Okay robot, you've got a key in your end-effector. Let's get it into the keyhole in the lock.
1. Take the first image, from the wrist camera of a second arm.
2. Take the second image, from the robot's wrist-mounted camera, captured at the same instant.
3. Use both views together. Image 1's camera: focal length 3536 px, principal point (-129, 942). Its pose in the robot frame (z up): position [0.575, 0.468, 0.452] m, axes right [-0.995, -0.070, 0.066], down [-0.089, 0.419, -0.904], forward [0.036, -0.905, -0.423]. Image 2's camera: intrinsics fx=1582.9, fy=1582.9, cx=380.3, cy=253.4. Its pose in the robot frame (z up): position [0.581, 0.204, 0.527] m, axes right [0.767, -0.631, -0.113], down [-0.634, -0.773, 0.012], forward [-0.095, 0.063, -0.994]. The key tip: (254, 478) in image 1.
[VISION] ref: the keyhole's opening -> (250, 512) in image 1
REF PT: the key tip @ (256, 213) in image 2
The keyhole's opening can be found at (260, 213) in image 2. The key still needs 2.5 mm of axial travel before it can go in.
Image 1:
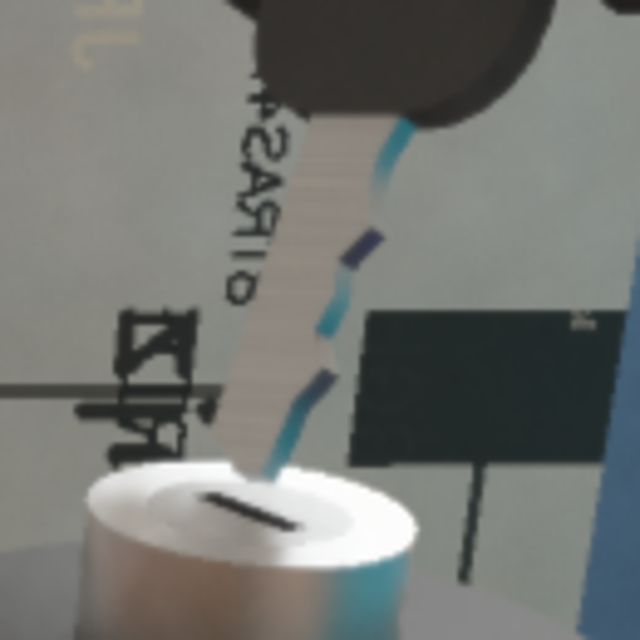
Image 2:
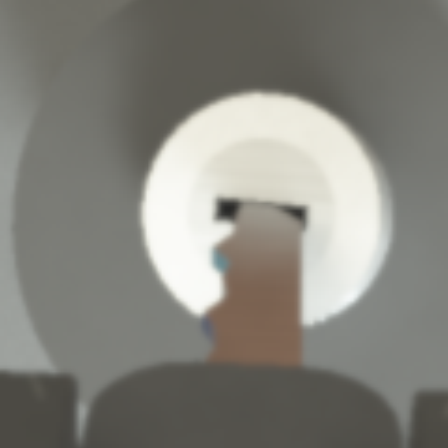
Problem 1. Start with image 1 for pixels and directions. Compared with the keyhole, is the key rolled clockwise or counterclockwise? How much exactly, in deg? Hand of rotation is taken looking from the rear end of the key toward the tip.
0 degrees
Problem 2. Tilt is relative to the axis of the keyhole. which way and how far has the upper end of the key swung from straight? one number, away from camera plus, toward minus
+30°
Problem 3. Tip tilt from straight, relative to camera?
30° toward the camera.
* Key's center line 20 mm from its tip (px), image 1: (337, 216)
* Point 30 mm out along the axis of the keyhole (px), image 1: (299, 92)
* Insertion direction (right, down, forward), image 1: [-0.07, 0.90, 0.42]
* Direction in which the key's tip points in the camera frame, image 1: [-0.30, 0.95, -0.07]
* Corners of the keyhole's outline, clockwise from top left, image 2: (215, 196), (309, 206), (306, 231), (213, 221)
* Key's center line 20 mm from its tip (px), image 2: (249, 329)
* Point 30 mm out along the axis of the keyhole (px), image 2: (189, 208)
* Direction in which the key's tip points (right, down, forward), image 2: [-0.04, -0.52, 0.85]
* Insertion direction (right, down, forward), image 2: [0.11, -0.01, 0.99]
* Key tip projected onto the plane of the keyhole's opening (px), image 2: (260, 213)
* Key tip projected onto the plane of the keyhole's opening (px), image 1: (250, 512)
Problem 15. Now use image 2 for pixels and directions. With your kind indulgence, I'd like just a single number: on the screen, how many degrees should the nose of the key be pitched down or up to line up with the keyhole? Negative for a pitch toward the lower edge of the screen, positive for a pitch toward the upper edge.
-31°
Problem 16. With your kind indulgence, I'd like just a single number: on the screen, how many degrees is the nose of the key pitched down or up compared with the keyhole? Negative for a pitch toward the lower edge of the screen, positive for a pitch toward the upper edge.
+31°
